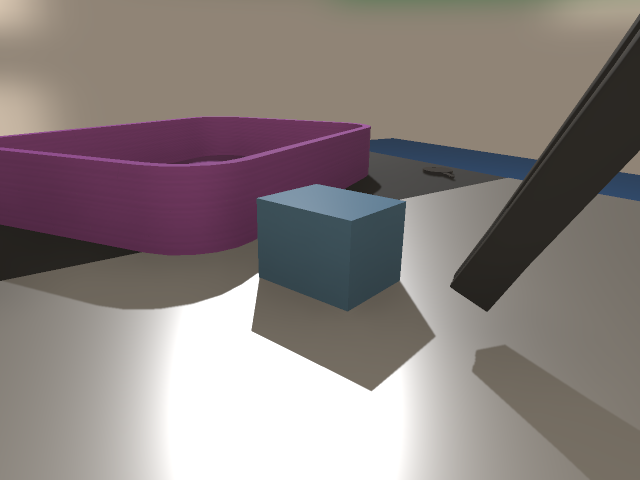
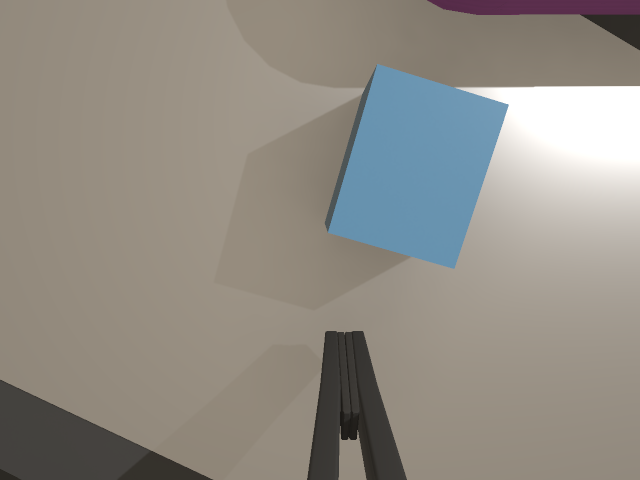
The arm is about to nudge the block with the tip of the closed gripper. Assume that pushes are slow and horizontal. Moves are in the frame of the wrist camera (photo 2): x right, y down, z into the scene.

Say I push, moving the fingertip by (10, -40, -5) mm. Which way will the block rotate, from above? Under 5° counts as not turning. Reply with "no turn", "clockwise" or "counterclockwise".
no turn
